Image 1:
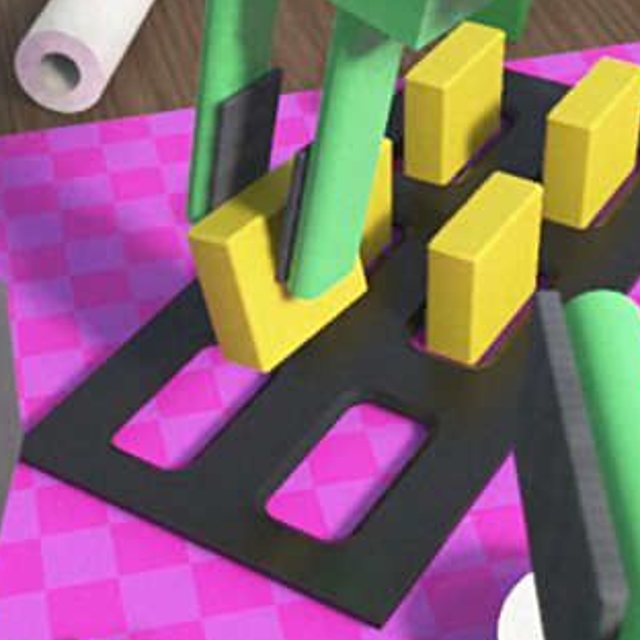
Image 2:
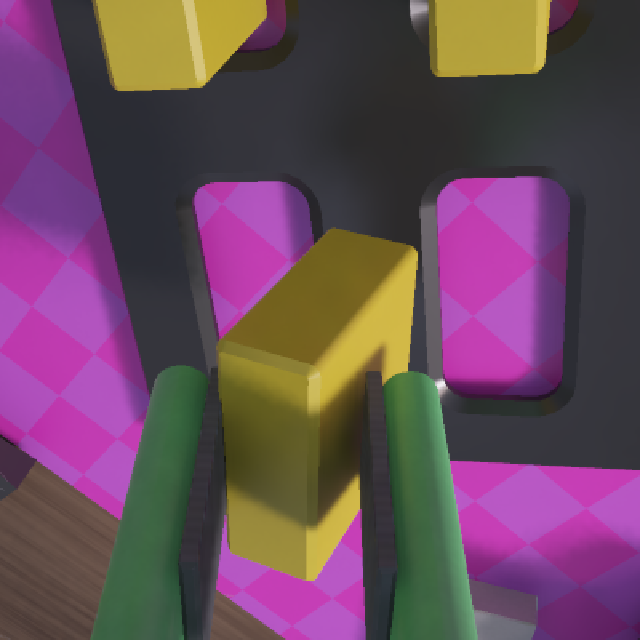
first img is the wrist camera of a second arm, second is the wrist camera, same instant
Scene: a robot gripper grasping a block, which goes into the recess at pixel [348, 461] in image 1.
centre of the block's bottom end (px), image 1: (296, 326)
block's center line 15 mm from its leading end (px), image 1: (278, 256)
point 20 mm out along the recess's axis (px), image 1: (347, 379)
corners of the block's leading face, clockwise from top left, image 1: (227, 361), (325, 283), (363, 292), (266, 373)
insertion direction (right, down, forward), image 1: [0.05, 0.77, 0.64]
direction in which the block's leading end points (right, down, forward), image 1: [0.23, 0.83, 0.51]
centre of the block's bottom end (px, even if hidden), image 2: (368, 340)
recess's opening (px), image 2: (500, 301)
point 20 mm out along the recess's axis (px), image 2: (490, 381)
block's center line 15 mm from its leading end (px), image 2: (316, 407)
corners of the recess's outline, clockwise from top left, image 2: (433, 182), (570, 180), (560, 407), (442, 402)
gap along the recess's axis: 21.5 mm
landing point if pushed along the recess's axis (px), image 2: (394, 259)
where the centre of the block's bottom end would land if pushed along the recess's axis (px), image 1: (301, 412)

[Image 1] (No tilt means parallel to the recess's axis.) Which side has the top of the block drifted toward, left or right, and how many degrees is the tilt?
Left, 10.4°

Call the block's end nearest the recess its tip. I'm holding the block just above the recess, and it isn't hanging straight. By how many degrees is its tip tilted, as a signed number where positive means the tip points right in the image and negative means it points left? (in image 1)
10.4°

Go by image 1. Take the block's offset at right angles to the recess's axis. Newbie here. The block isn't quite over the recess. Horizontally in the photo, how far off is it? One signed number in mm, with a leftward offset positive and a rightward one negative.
+8.7 mm

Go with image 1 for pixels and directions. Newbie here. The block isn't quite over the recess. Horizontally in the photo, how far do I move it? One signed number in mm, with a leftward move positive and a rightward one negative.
-8.7 mm

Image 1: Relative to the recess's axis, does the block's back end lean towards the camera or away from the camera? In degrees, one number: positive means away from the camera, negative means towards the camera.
7.8

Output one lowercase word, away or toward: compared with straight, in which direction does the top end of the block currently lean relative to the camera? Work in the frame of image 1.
away

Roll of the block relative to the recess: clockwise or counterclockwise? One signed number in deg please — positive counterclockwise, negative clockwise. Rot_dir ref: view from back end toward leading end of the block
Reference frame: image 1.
-7.3

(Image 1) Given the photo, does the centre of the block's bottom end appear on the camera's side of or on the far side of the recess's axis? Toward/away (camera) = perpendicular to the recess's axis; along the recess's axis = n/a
far side

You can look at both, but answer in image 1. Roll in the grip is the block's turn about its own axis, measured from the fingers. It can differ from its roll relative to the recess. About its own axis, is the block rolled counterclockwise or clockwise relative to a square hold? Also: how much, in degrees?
0.7 deg counterclockwise
